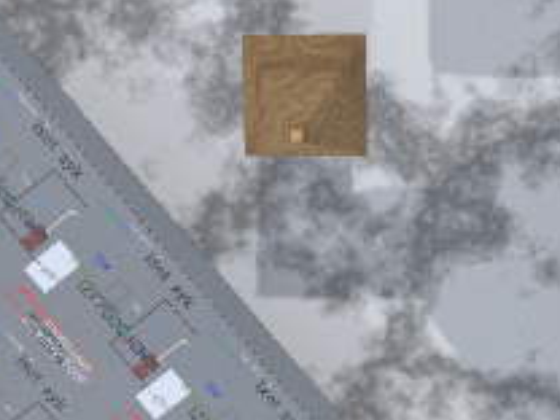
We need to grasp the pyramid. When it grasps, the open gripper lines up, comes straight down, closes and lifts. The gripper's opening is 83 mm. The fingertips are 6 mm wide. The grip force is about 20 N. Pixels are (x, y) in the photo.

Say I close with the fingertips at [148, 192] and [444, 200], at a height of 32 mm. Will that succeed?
No
